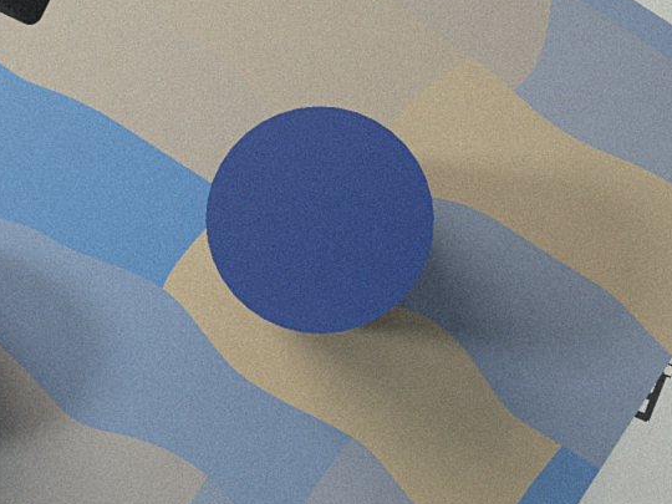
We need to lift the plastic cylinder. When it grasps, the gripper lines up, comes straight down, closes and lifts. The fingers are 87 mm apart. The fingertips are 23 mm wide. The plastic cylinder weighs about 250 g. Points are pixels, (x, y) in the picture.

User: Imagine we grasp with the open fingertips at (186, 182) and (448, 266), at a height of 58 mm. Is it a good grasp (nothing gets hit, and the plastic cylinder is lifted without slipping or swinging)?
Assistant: Yes
